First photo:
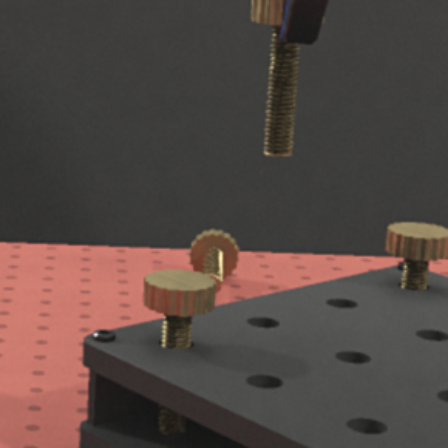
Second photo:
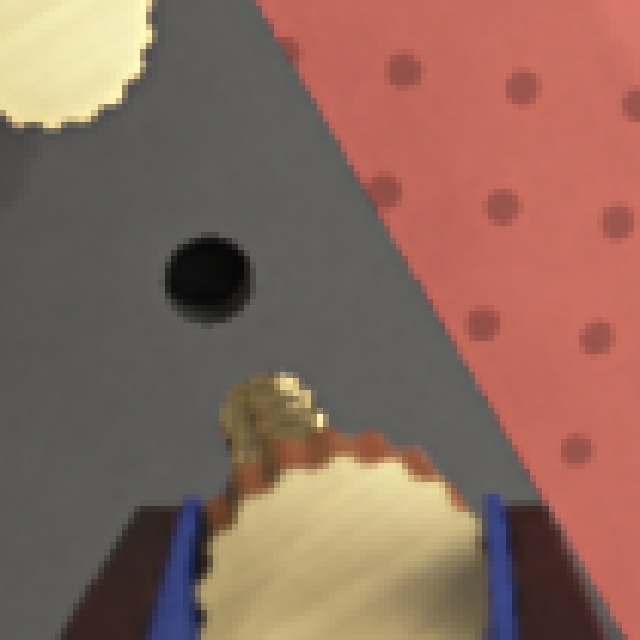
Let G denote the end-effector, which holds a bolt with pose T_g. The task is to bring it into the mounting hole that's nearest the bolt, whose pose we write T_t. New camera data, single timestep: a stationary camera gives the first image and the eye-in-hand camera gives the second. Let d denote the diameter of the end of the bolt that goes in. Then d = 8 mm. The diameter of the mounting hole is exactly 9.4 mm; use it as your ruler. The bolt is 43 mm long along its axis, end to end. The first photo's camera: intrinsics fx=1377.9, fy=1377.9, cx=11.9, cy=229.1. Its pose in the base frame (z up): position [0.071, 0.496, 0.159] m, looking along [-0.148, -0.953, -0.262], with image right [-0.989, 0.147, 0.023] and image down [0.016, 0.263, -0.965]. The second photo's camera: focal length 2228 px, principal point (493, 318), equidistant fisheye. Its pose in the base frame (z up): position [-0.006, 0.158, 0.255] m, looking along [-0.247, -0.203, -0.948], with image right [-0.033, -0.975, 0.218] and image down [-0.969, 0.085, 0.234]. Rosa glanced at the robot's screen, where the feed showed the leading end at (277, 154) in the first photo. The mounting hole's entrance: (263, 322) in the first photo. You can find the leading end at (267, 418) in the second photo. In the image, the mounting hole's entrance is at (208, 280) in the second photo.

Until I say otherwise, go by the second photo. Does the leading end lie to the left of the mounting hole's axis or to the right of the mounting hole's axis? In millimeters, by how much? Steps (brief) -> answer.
Leading end at (267, 418), mounting hole at (208, 280)
Gap along the axis ≈ 48.7 mm
Pushed straight in, it lands at (210, 286)
Its miss has a component of 1.3 px to the right
Scale that way ≈ 9.71 px/mm
Offset = 1.3 / 9.71 = 0.1 mm
Answer: Right, 0.1 mm
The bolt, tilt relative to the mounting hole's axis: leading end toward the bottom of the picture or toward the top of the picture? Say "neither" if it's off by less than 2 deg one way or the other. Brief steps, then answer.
Leading end at (267, 418)
30 mm back along its center line: (318, 535)
If it were straight, that would be at (320, 538)
The difference has a component of 3.2 px toward the top of the picture
At about 13.71 px/mm, that's 3.2 / 13.71 = 0.2 mm
Its tail end leans asin(0.2 / 30) = 0° that way
Answer: neither
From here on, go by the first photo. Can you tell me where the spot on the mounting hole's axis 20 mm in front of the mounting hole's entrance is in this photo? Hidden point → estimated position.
(268, 254)
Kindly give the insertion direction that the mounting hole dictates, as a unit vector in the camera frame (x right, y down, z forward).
[-0.02, 0.96, 0.26]
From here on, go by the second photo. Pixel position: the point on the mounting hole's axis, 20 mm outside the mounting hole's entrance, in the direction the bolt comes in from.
(228, 326)
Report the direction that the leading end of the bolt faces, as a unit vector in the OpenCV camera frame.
[-0.21, -0.23, 0.95]
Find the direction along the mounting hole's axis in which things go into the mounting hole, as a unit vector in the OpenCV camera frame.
[-0.22, -0.23, 0.95]
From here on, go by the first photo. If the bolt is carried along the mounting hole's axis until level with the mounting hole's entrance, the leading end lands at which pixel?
(265, 322)
